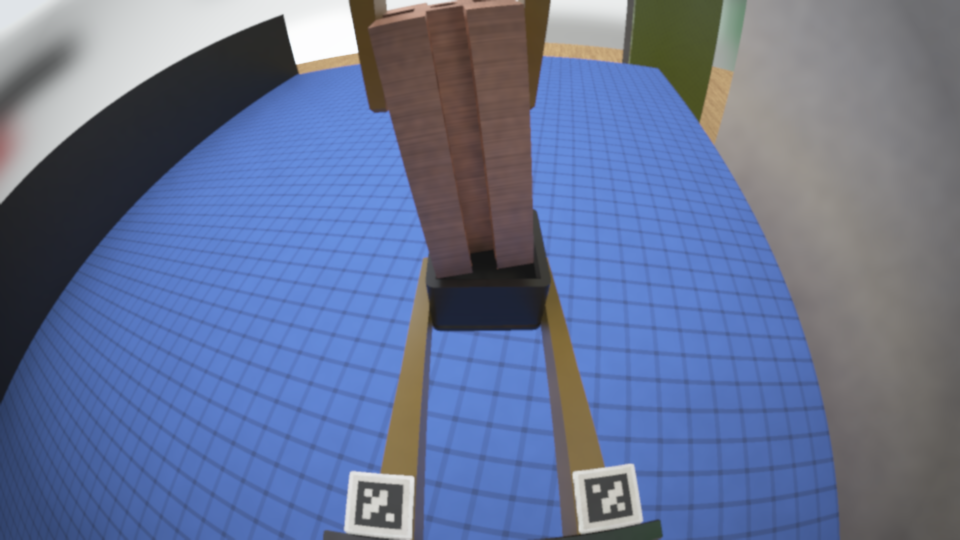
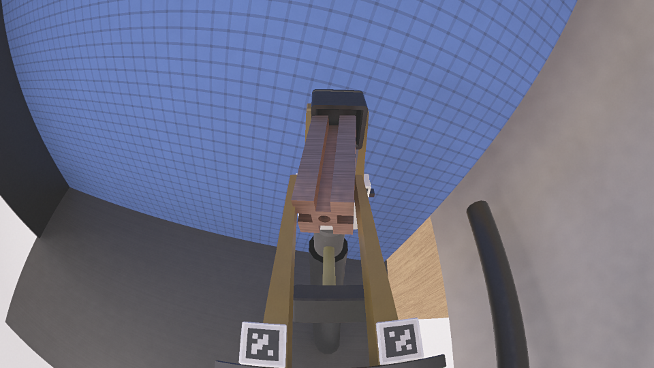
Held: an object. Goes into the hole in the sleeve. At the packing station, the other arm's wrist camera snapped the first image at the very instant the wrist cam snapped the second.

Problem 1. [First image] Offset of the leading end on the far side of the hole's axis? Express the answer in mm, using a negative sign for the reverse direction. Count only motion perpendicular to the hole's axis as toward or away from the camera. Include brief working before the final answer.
The first image: leading end at (479, 237), hole at (487, 242)
The second image: leading end at (335, 132), hole at (338, 128)
Let g be the gap along the axis, d the offset away from the first image's camera, and s the offset to the right in the first image
s ≈ -2.6 mm
In the first image it looks 1.7 mm out along the axis: 0.73 g + 0.68 d + 0.01 s = 1.7
In the second image it looks 2.9 mm out along the axis: 0.58 g - 0.8 d + 0.15 s = 2.9
Solving: g = 3.7 mm, d = -1.4 mm
Answer: -1.4
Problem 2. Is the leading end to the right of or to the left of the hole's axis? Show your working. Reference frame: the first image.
Leading end at (479, 237), hole at (487, 242)
Gap along the axis ≈ 3.7 mm
Pushed straight in, it lands at (479, 245)
Its miss has a component of 7.6 px to the left
Scale that way ≈ 2.93 px/mm
Offset = 7.6 / 2.93 = 2.6 mm
Answer: left
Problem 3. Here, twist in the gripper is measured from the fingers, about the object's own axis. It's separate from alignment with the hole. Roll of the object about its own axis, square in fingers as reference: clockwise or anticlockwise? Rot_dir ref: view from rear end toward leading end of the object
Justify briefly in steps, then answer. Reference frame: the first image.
Across its leading end, its midline runs from (435, 244) to (523, 230)
Square in the fingers, that would run from (435, 241) to (524, 233)
So it's rolled about 6° anticlockwise
Answer: anticlockwise
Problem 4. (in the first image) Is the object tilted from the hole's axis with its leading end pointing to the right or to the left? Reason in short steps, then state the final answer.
Leading end at (479, 237)
50 mm back along its center line: (457, 94)
If it were straight, that would be at (481, 92)
The difference has a component of 23.7 px to the left
At about 3.99 px/mm, that's 23.7 / 3.99 = 5.9 mm
Its rear end leans asin(5.9 / 50) = 7° that way, so its leading end points to the right
Answer: right
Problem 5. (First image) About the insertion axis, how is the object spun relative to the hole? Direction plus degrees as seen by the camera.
CCW 6°
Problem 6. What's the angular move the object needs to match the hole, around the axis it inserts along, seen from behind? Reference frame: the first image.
6 degrees clockwise
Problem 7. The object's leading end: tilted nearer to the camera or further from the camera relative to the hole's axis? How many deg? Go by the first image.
further, 1°
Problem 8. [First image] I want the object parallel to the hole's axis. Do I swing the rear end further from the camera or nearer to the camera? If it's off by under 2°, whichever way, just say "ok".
ok
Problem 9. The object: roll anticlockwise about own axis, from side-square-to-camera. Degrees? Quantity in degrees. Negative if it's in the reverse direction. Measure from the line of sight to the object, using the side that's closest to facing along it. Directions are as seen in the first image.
1
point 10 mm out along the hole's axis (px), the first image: (487, 220)
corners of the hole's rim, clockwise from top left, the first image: (444, 214), (526, 214), (537, 276), (439, 276)
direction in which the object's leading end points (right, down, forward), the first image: [0.11, 0.66, 0.74]
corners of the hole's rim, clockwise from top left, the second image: (317, 110), (361, 111), (357, 145), (317, 144)
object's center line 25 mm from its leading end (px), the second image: (332, 156)
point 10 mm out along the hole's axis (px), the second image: (339, 136)
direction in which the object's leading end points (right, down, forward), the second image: [0.09, -0.75, 0.66]
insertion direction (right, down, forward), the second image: [-0.03, -0.74, 0.67]
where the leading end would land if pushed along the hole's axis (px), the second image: (334, 130)
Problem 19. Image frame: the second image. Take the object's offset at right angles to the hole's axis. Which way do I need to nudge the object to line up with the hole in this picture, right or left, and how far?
Right, 2.8 mm
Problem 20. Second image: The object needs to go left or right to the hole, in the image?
Right
